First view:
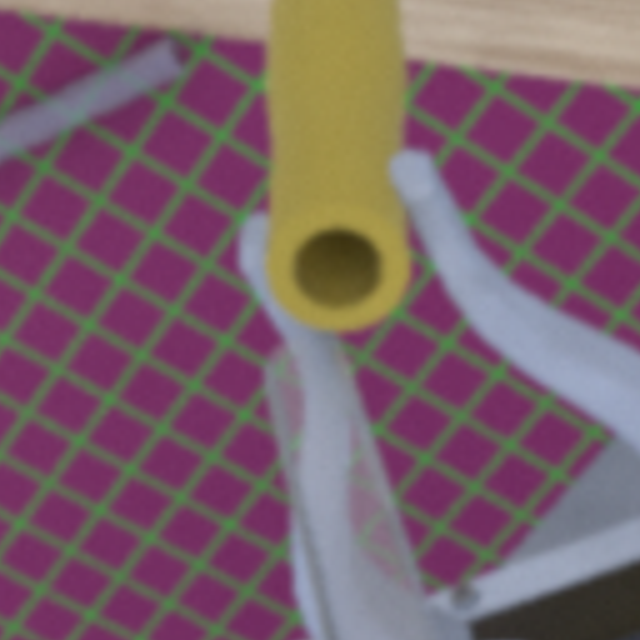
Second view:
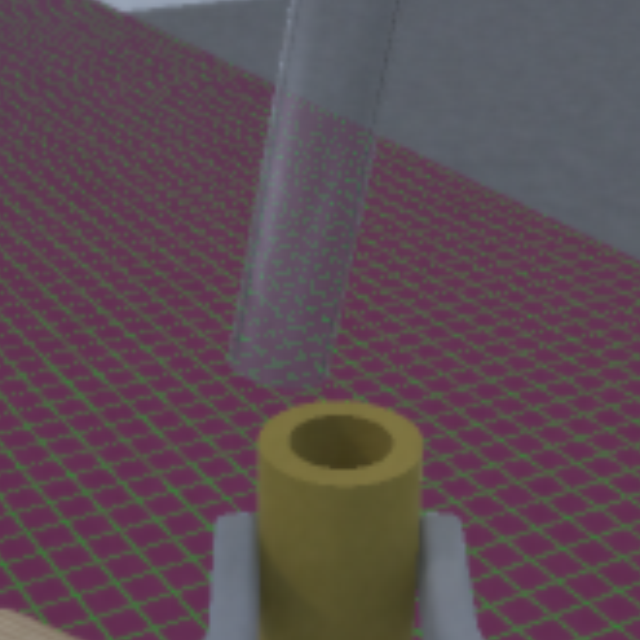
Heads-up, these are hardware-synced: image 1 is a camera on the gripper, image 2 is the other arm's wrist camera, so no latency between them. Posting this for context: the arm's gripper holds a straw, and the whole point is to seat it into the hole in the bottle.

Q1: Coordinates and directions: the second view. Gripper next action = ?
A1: Tilt the straw's rear end 10° left and 4° to the near side, pivoting on its tip. Move the straw 7 mm right and 6 mm to the far side. Then slide it straight in.
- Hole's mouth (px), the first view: x=337, y=269
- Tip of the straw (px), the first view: x=307, y=376
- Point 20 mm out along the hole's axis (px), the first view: x=338, y=353
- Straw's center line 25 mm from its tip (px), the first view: x=333, y=471
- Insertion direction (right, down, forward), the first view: [0.00, -0.50, 0.87]
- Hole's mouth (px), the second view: x=340, y=441
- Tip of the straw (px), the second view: x=277, y=366
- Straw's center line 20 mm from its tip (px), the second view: x=314, y=174
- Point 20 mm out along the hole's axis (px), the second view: x=345, y=268
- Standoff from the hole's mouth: 12 mm
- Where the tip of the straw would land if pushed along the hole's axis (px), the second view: x=277, y=469
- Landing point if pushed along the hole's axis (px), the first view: x=308, y=325
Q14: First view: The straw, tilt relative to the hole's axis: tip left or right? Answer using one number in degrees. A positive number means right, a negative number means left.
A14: -7
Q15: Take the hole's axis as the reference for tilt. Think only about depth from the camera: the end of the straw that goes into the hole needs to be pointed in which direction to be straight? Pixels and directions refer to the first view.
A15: Toward the camera
